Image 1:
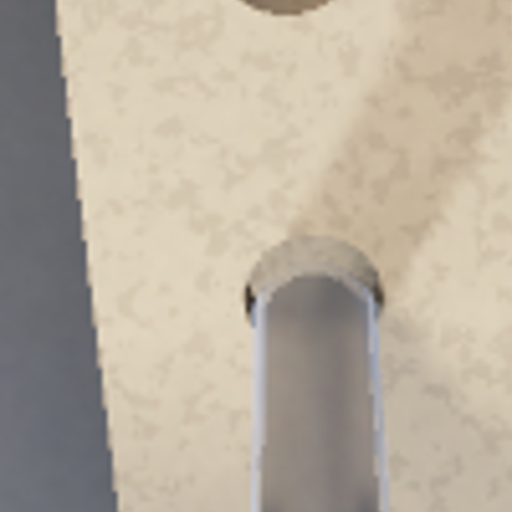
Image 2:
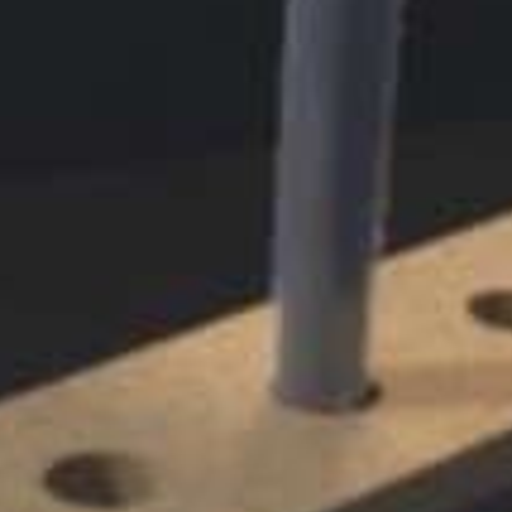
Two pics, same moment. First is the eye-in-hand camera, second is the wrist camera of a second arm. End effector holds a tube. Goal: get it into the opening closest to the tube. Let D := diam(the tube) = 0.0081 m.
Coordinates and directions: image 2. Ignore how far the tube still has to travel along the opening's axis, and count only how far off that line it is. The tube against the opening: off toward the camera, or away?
toward the camera
